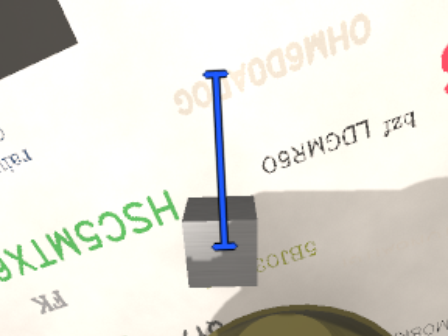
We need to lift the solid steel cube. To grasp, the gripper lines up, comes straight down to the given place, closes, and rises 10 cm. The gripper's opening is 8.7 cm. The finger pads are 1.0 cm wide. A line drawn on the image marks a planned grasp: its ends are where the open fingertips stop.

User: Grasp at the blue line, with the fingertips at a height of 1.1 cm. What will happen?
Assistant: A finger hits the solid steel cube on the way in.
